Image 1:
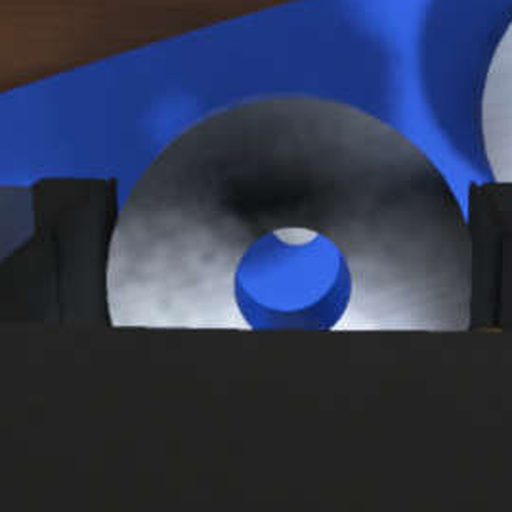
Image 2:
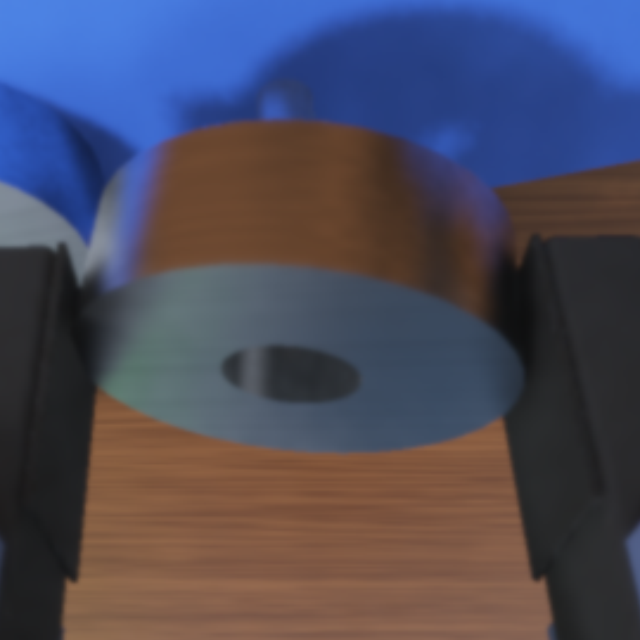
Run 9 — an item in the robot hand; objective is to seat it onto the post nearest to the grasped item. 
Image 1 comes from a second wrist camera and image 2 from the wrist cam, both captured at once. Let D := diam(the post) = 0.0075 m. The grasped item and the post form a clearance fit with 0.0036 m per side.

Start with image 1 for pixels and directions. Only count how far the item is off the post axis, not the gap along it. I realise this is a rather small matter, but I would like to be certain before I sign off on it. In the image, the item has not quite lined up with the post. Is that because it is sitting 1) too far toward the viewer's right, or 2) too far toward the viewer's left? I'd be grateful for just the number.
2

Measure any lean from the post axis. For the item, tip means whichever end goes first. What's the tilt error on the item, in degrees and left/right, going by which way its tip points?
7° left

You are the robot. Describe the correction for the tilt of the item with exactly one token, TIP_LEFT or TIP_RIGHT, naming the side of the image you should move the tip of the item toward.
TIP_RIGHT

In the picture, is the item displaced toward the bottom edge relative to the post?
Yes

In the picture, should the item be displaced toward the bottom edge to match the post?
No

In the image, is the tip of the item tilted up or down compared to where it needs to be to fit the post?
down
